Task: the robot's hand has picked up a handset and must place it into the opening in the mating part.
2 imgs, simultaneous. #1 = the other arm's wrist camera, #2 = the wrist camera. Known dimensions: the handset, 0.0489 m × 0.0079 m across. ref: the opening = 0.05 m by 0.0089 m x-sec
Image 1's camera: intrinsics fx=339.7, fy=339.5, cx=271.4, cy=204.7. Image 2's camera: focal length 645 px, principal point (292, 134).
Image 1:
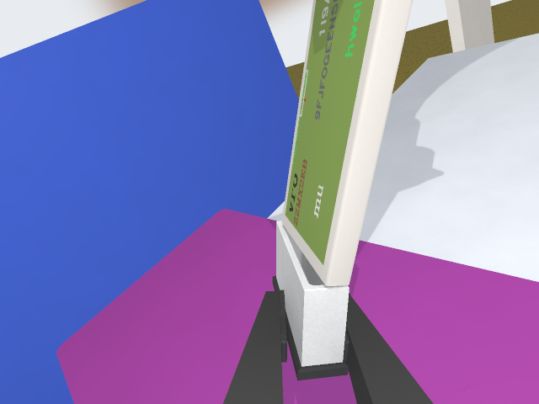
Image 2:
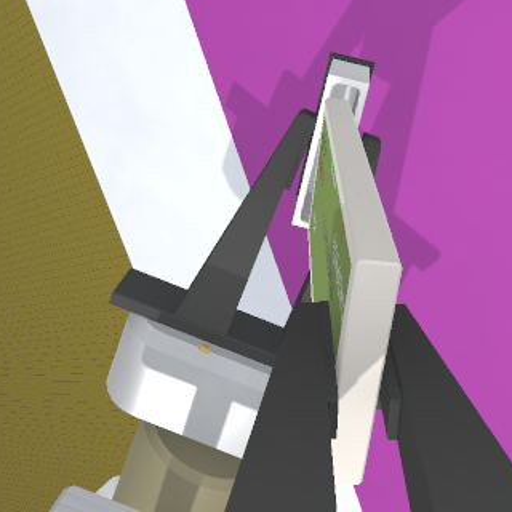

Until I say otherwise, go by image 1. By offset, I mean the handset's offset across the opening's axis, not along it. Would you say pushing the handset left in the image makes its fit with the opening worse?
No

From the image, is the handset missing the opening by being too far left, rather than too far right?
No

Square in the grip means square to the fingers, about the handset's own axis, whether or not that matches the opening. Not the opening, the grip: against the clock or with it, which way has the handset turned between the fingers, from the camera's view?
with

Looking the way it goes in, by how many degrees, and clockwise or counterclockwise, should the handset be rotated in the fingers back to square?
It should be rotated 5° counterclockwise back to square.

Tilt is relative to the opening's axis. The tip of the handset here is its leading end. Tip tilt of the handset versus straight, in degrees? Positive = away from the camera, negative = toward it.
-2°

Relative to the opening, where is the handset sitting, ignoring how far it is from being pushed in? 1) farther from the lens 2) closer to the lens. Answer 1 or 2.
2

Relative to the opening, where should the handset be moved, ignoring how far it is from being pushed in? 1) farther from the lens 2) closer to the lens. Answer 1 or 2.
1

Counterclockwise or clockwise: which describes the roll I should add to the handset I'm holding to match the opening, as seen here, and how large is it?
Clockwise, 6°.

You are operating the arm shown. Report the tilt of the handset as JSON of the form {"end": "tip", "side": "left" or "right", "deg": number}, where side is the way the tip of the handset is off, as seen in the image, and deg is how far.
{"end": "tip", "side": "left", "deg": 7}

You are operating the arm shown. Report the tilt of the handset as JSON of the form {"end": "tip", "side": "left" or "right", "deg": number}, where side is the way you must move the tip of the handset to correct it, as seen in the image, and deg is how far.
{"end": "tip", "side": "right", "deg": 7}

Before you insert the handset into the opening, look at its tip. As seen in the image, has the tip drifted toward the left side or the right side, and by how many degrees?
The left side, 7 degrees
